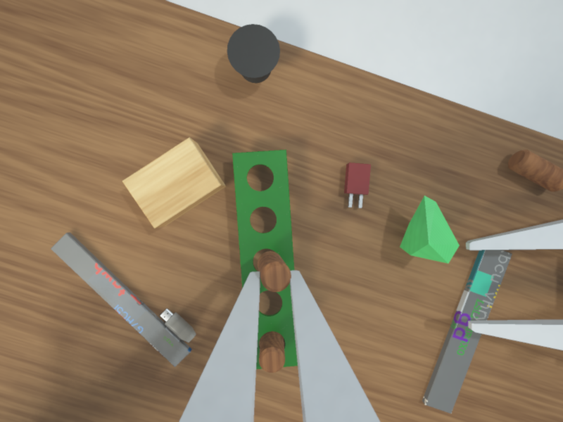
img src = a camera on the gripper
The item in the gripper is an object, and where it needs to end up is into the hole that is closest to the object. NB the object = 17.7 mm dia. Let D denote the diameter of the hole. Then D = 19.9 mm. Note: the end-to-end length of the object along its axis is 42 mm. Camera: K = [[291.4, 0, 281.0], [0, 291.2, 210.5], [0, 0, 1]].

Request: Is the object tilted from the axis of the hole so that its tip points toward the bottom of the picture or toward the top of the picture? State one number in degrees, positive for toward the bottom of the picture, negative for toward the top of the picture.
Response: 1
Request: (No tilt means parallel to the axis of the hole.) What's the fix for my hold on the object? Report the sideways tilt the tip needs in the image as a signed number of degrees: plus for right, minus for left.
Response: 6°
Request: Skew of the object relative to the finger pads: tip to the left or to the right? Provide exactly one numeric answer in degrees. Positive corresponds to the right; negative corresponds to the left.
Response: -6
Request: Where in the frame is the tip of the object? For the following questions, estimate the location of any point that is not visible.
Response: (269, 263)
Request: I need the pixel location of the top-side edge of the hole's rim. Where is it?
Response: (266, 248)
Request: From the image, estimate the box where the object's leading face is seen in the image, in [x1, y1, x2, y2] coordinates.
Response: [260, 253, 279, 272]
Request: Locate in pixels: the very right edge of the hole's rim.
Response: (279, 261)
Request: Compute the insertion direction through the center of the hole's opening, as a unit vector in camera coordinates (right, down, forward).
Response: [-0.03, -0.03, 1.00]
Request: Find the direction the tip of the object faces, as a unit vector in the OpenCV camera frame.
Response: [-0.13, -0.02, 0.99]
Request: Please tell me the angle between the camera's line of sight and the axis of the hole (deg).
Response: 12°
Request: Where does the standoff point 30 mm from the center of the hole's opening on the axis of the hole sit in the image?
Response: (265, 271)
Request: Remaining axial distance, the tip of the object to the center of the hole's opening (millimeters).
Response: Hard to tell when looking along the axis: about 0 to 19 mm. A side view would help.
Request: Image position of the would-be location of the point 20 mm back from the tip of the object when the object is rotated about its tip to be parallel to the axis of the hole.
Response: (269, 269)
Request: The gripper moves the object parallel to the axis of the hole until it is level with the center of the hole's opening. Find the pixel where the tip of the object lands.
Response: (269, 260)
